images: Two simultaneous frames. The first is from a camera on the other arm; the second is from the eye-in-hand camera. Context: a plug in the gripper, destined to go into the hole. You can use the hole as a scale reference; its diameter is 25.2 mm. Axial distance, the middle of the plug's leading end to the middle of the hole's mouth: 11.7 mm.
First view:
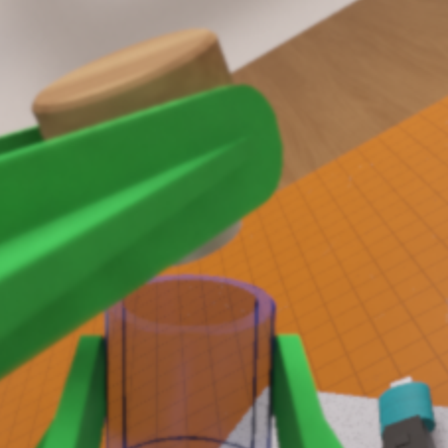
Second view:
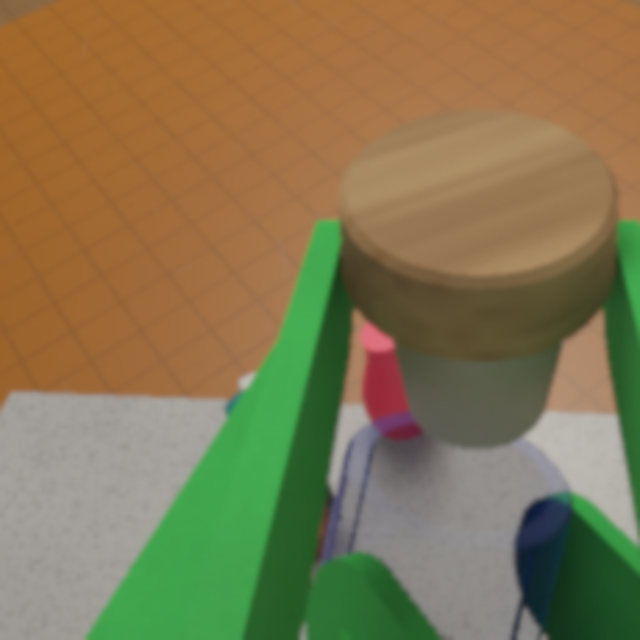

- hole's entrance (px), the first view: (190, 300)
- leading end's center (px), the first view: (192, 238)
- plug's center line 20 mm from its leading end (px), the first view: (152, 141)
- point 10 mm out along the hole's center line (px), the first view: (191, 248)
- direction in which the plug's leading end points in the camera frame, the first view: [0.35, 0.89, 0.29]
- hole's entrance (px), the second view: (459, 472)
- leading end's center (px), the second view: (477, 390)
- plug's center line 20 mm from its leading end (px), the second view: (478, 277)
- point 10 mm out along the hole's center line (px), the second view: (475, 404)
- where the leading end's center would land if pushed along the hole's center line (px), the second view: (459, 470)
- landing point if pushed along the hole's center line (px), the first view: (191, 299)

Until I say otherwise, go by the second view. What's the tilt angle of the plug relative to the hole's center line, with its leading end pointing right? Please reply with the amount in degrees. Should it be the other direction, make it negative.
9

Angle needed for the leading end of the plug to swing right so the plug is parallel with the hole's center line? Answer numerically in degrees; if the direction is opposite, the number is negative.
-9

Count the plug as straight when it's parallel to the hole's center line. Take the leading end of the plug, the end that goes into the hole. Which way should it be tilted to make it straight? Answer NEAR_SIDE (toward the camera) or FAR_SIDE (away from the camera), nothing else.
NEAR_SIDE

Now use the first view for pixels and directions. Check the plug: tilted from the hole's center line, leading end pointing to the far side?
yes

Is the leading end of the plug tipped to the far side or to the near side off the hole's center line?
far side
